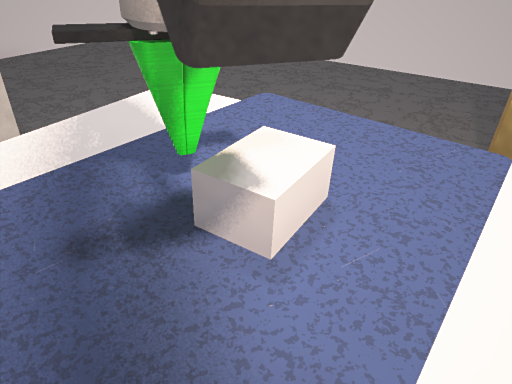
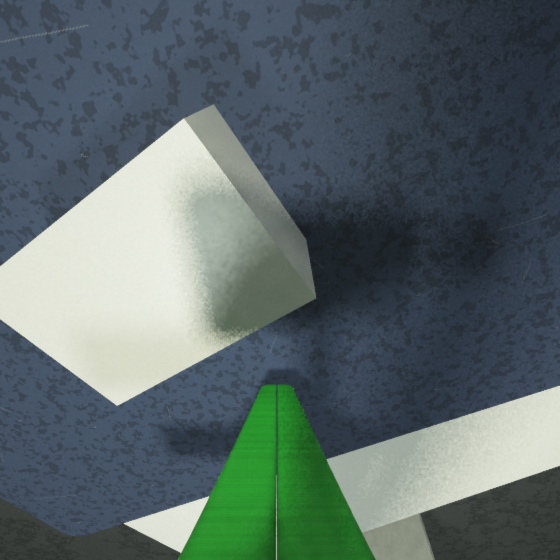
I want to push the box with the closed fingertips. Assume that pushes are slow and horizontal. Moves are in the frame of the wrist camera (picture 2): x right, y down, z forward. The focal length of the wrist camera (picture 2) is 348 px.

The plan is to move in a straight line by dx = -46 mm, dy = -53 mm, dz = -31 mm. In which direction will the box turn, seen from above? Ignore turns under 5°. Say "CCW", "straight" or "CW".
CW

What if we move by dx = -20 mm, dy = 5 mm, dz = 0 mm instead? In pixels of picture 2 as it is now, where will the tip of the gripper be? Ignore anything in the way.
(224, 401)

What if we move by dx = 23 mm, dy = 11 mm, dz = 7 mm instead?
(334, 408)
